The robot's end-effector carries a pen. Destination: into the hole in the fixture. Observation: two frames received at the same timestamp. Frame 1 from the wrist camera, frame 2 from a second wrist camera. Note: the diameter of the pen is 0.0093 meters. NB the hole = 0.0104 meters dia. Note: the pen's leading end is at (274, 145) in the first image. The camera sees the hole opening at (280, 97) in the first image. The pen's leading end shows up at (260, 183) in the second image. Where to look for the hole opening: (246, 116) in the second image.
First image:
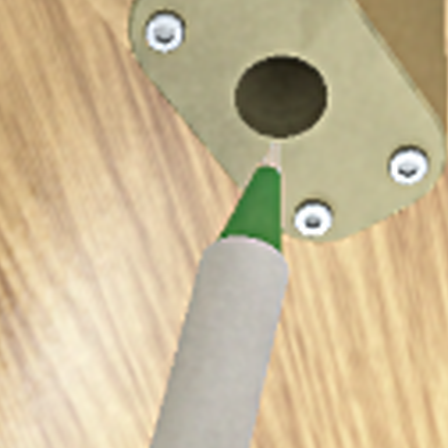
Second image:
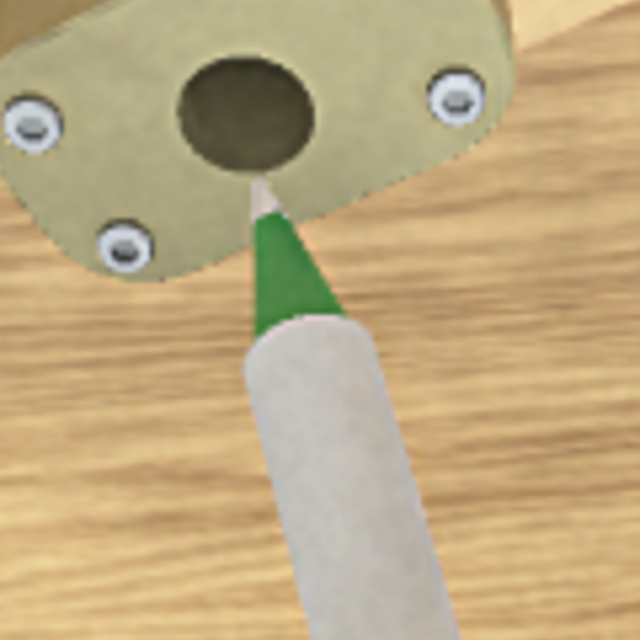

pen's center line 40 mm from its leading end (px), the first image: (201, 438)
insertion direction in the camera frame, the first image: [0.19, -0.70, 0.68]
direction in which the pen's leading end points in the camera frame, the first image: [0.27, -0.83, 0.49]
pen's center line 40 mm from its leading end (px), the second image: (379, 612)
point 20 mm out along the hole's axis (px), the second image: (241, 281)
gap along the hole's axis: 8 mm
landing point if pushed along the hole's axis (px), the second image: (261, 118)
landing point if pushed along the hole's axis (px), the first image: (279, 107)
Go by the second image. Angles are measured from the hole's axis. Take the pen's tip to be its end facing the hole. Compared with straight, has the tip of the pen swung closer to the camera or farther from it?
closer
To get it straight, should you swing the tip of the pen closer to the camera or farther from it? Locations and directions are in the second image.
farther
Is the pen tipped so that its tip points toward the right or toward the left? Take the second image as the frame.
Its tip points toward the left.
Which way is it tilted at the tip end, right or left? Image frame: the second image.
left
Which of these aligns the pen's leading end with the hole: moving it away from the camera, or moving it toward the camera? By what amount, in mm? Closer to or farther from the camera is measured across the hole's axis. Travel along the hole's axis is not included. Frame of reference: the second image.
0 mm
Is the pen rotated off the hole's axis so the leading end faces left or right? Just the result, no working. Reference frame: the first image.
right
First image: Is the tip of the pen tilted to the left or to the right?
The tip is tilted to the right.
